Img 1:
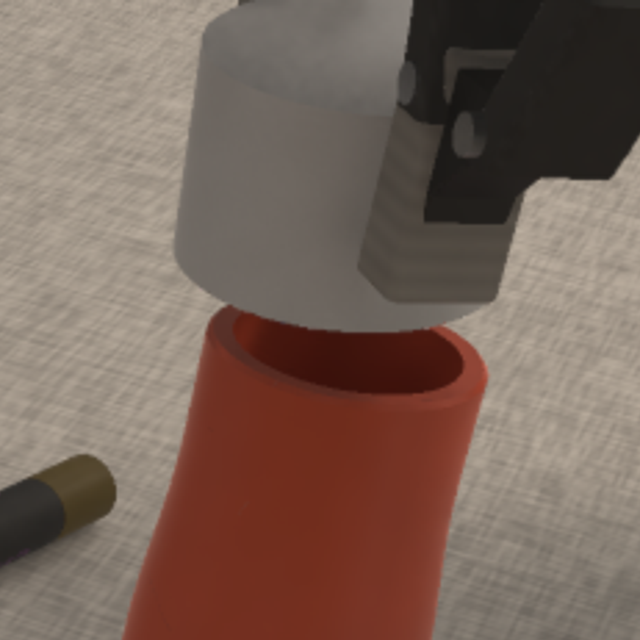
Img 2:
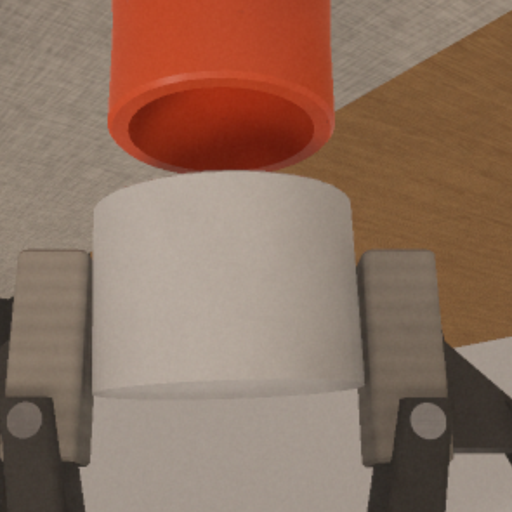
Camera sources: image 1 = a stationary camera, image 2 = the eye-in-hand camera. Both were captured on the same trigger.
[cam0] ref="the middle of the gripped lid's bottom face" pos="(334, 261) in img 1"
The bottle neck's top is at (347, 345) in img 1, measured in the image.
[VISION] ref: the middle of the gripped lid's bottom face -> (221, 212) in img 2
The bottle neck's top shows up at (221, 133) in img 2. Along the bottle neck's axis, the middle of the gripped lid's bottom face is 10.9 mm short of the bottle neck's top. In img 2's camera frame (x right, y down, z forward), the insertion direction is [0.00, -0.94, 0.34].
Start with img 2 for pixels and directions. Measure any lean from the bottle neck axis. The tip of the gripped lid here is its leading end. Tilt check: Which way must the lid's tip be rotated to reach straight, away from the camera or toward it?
The tip must be rotated 4° away from the camera.

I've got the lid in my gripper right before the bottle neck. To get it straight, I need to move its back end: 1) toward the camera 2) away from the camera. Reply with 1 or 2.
1

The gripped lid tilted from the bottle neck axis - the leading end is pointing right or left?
Left

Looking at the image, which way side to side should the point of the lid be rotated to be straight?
Right

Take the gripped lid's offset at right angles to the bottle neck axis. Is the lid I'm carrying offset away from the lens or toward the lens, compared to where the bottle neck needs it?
It's offset away from the lens.

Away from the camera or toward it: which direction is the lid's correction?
Toward the camera.
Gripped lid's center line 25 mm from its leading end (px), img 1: (369, 60)
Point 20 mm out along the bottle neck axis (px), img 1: (385, 189)
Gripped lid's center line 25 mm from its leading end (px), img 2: (227, 382)
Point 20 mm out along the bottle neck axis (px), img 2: (220, 262)
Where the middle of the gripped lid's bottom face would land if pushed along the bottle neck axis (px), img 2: (221, 146)
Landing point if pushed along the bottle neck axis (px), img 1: (314, 345)

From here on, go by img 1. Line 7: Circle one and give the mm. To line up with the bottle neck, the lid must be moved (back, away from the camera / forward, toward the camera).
Back, away from the camera, 1.9 mm

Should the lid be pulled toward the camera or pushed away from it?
pushed
